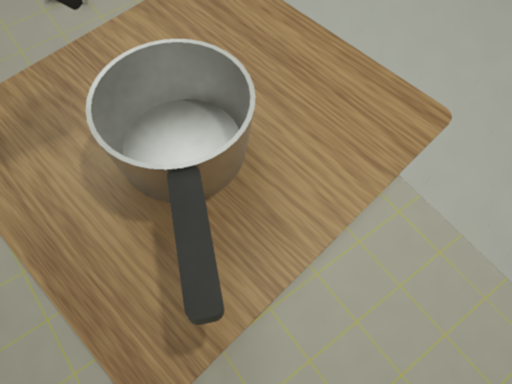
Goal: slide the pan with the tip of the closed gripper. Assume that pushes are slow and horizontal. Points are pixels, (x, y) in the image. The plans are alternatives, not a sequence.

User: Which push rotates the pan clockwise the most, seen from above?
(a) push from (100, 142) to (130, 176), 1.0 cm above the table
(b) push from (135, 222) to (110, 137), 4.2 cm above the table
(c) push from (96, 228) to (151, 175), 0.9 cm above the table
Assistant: (b)

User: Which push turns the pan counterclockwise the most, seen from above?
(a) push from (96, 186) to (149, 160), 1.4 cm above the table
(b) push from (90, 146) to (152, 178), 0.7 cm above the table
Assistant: (b)
